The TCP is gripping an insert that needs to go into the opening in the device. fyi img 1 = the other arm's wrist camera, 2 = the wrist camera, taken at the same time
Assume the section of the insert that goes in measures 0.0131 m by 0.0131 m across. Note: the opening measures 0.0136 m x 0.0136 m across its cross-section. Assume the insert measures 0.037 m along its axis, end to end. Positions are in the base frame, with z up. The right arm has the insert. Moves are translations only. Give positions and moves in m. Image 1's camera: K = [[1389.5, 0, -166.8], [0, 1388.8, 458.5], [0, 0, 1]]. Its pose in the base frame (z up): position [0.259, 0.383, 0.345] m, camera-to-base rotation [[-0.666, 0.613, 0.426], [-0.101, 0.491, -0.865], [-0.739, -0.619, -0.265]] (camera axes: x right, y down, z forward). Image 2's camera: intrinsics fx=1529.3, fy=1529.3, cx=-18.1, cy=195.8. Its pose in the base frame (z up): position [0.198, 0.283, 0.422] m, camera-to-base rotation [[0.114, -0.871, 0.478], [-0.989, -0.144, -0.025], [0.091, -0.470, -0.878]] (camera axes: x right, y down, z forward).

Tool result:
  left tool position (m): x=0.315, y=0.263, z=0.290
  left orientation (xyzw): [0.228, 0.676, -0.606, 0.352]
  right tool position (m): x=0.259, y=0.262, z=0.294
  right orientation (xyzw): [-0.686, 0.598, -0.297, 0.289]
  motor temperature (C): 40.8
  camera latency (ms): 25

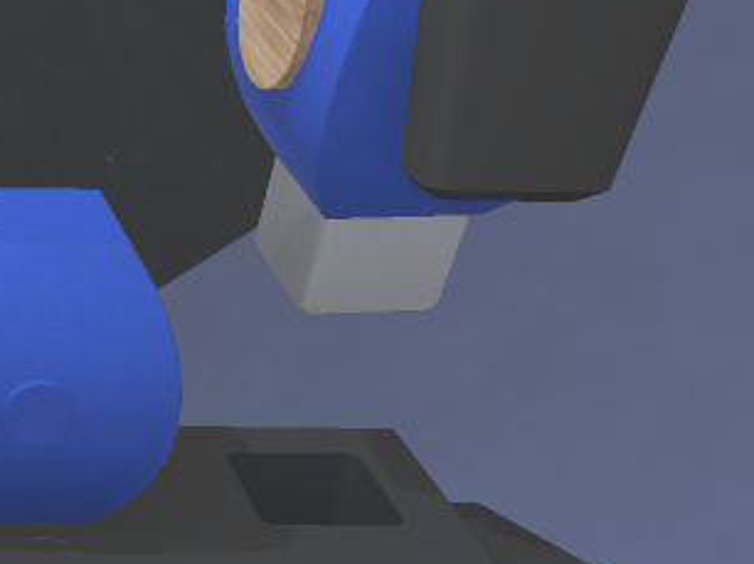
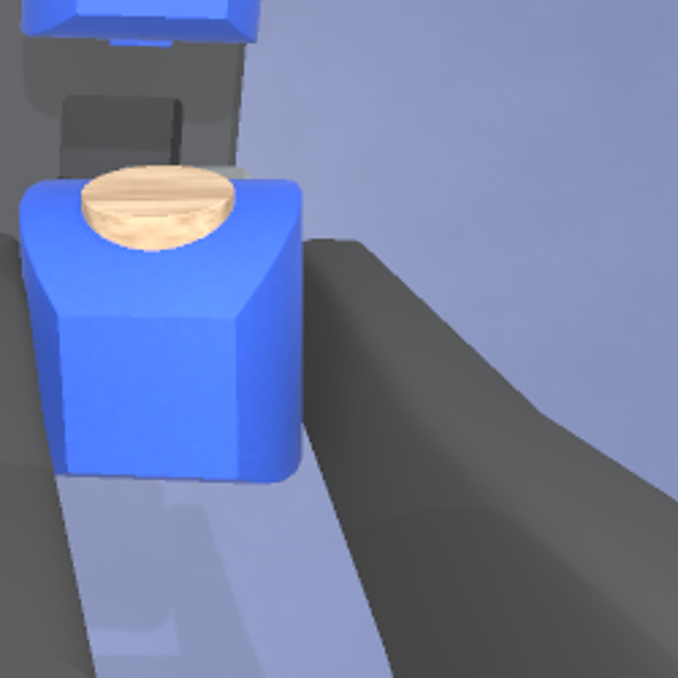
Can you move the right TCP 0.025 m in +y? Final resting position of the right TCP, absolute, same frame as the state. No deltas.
x=0.259, y=0.287, z=0.294

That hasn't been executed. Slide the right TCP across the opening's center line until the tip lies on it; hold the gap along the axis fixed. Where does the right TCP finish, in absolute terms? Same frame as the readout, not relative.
x=0.259, y=0.268, z=0.294

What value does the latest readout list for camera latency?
25 ms
